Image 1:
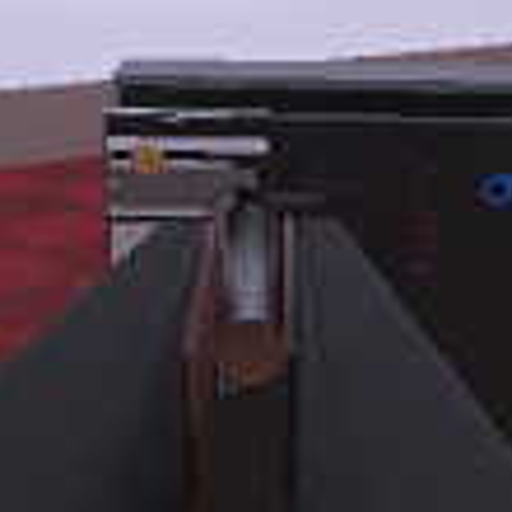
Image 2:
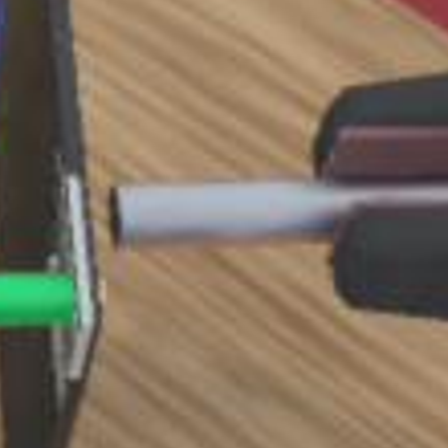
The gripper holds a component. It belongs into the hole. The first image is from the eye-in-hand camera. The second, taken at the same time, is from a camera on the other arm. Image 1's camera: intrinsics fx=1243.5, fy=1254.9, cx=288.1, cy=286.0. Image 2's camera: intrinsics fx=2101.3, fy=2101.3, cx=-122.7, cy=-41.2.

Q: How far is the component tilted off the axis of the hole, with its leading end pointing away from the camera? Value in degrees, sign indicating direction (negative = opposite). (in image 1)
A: -1

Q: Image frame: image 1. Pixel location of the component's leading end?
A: (248, 229)

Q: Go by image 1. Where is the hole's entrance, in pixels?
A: (238, 217)

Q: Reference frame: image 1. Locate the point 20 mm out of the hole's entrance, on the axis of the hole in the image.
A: (231, 267)

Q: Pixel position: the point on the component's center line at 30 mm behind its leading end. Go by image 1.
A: (250, 321)

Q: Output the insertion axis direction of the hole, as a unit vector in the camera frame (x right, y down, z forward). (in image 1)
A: [0.00, -0.34, 0.94]

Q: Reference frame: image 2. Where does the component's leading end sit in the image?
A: (114, 217)

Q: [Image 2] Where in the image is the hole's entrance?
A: (72, 230)

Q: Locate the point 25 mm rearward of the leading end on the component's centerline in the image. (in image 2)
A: (346, 209)

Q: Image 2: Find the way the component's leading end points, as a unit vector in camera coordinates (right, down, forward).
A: [-1.00, 0.02, -0.09]

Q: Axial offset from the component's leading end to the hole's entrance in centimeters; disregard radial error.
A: 0.5 cm

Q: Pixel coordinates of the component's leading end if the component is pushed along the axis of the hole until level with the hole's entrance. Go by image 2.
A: (71, 217)

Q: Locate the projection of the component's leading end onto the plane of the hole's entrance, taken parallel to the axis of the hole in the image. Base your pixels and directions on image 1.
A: (249, 218)

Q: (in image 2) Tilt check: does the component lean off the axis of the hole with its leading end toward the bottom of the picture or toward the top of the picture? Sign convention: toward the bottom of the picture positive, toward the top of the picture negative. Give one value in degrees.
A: +1
